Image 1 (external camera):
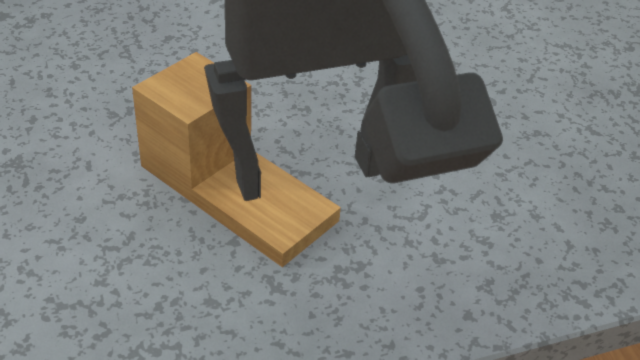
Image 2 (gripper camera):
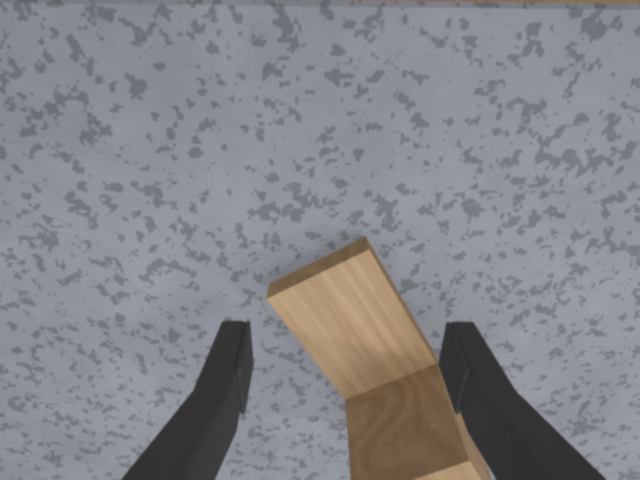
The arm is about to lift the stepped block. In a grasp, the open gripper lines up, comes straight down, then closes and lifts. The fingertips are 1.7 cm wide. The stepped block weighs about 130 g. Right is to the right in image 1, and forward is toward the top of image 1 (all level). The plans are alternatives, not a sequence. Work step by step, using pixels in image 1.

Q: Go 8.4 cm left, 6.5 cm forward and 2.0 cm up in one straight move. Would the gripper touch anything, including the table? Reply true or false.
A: Path of the gripper's tip: [309, 177] to [164, 65]
Height above the table: 6.9 cm to 8.9 cm
Nothing is in the way.
Answer: false

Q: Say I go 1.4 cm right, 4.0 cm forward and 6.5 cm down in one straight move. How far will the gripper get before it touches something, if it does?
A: Path of the gripper's tip: [309, 177] to [326, 209]
Height above the table: 6.9 cm to 0.4 cm
After 6.8 cm, a finger hits the stepped block at [281, 225].
Answer: About 6.8 cm

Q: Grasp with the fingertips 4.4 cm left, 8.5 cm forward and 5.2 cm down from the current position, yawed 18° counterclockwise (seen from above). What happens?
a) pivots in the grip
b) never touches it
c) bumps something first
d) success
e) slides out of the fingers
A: Open fingertips: [198, 158] and [274, 125]
Their height above the table: 1.7 cm
Way in: a finger hits the stepped block at [201, 108].
Answer: c

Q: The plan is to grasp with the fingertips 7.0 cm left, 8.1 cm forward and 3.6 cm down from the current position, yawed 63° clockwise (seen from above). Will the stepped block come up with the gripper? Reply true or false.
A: Open fingertips: [166, 103] and [225, 148]
Their height above the table: 3.3 cm
Way in: clear.
The fingers overlap it by 3.1 cm from their tips.
Width at the pads: 4.9 cm
Once gripped, the pads press on it head-on.
Weight: about 130 g
Center of mass: [210, 144], 1.5 cm horizontally from the middle of where it's gripped
The pads can hold that.
Answer: true

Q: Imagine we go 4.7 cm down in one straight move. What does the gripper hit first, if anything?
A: Path of the gripper's tip: [309, 177] to [304, 237]
Height above the table: 6.9 cm to 2.2 cm
Nothing is in the way.
Answer: Nothing
